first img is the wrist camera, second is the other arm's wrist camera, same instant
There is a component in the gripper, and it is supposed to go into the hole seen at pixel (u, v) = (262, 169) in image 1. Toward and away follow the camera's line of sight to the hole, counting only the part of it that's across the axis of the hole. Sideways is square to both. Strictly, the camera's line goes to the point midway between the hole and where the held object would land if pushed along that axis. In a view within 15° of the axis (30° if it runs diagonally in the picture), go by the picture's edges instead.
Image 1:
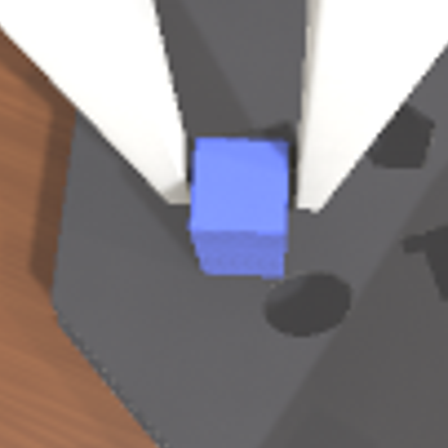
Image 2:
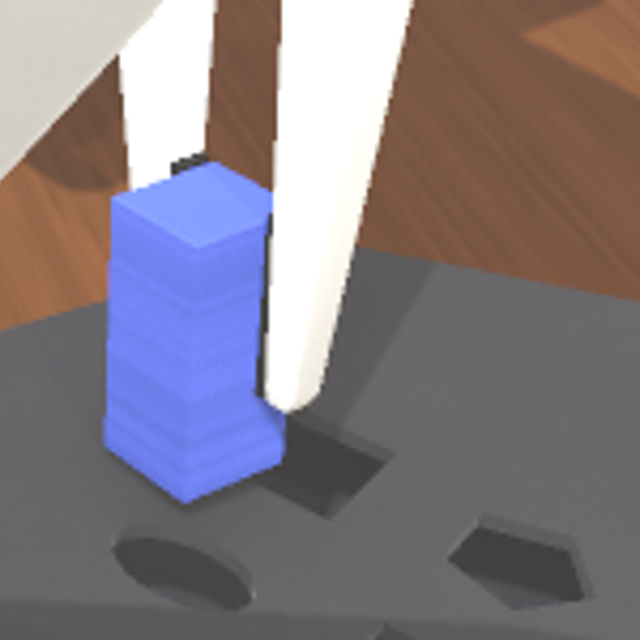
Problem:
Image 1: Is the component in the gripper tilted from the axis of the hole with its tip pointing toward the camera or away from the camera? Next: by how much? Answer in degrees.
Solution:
Away, 6°
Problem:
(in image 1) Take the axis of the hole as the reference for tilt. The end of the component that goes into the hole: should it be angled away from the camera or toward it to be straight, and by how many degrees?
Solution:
Toward the camera, 6°
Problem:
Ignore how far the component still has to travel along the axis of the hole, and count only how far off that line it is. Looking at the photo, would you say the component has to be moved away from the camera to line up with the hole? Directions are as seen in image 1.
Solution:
Yes
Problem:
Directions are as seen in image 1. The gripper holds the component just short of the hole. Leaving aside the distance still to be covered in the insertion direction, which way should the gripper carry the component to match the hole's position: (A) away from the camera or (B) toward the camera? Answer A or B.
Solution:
A
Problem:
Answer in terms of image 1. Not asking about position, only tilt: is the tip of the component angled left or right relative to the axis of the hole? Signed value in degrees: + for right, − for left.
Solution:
+7
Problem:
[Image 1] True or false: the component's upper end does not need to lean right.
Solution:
false
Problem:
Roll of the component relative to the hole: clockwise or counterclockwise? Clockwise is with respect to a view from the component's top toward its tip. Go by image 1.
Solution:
Clockwise
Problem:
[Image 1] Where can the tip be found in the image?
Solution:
(245, 237)
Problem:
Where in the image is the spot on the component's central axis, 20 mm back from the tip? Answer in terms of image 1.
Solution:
(242, 207)
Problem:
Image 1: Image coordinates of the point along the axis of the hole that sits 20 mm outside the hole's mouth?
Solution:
(278, 128)
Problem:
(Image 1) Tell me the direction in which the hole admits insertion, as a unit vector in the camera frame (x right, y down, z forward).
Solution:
[-0.12, 0.25, 0.96]
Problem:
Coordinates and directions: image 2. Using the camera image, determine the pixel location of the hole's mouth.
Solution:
(299, 455)
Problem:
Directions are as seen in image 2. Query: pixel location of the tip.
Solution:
(192, 456)
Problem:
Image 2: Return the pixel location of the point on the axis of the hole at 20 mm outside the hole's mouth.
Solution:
(336, 317)
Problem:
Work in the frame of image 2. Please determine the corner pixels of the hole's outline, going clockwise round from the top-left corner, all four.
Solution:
(200, 457), (270, 393), (396, 453), (329, 521)
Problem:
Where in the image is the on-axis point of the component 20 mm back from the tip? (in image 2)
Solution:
(200, 306)
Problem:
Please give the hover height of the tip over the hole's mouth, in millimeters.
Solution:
2.9 mm
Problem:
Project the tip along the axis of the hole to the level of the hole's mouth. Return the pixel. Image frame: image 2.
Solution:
(187, 475)
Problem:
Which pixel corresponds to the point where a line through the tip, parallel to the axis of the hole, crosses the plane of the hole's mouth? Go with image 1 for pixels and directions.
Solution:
(243, 241)
